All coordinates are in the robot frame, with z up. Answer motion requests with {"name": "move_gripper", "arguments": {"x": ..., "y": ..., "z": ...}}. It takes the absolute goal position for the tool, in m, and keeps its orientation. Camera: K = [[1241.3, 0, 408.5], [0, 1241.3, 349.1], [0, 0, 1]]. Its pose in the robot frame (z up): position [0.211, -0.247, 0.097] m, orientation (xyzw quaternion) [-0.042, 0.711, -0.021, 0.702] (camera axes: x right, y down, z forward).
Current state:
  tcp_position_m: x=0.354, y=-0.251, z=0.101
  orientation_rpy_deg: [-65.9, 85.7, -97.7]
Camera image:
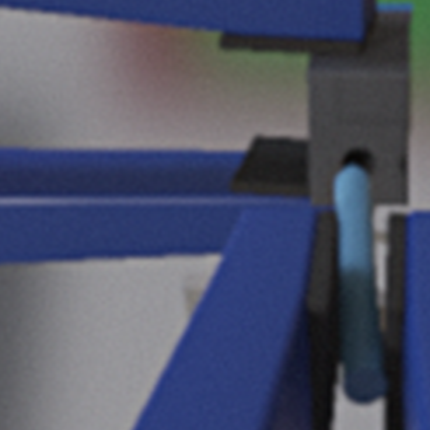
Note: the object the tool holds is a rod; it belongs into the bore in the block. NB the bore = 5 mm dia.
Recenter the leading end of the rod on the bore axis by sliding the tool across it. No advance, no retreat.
{"name": "move_gripper", "arguments": {"x": 0.356, "y": -0.248, "z": 0.100}}
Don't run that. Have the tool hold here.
{"name": "move_gripper", "arguments": {"x": 0.354, "y": -0.251, "z": 0.101}}
